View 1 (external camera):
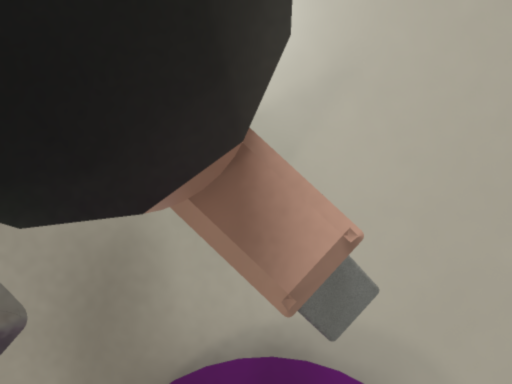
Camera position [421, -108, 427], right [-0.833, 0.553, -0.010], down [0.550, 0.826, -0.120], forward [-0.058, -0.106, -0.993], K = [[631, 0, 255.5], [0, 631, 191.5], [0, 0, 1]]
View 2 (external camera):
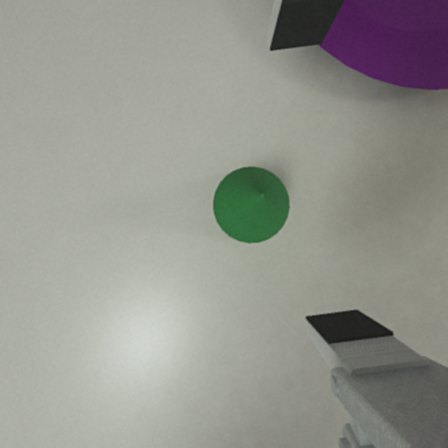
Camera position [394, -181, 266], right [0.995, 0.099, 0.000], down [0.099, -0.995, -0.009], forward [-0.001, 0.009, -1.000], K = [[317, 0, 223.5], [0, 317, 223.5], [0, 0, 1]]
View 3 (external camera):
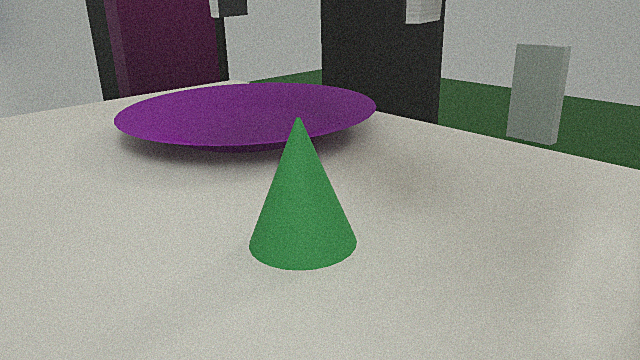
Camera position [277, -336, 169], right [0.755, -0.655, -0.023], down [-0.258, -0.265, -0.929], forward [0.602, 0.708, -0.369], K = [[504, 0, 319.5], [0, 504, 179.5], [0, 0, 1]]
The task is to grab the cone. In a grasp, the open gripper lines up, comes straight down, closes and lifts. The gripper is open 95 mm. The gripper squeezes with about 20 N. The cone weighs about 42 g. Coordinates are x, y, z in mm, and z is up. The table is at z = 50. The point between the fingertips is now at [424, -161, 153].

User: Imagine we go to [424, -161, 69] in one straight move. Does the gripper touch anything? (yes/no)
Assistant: no
